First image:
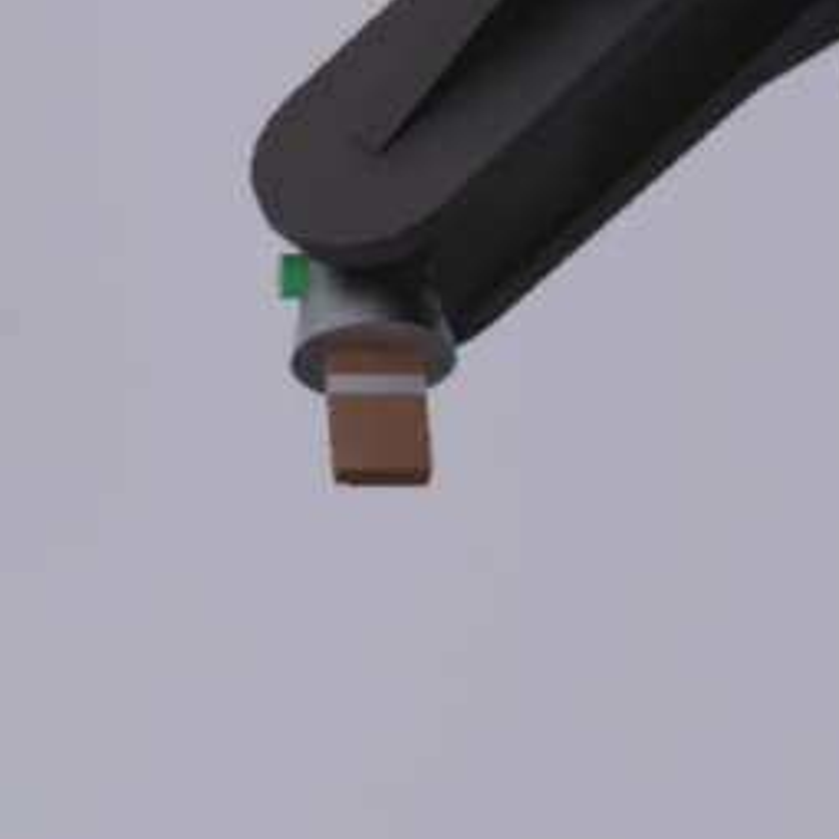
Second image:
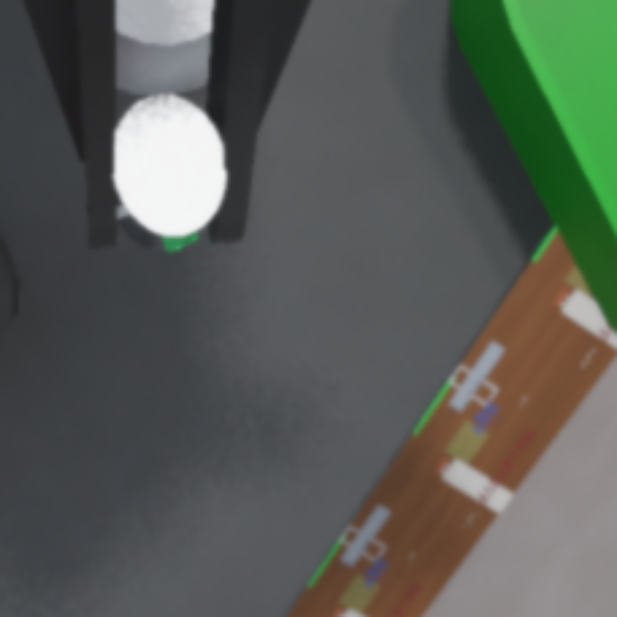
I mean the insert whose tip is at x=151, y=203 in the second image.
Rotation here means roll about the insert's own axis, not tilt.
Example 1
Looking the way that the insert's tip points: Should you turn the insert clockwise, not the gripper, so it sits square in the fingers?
yes
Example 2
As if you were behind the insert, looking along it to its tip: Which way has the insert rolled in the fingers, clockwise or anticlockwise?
anticlockwise
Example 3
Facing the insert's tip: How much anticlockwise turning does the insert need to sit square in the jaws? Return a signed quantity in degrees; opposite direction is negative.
22
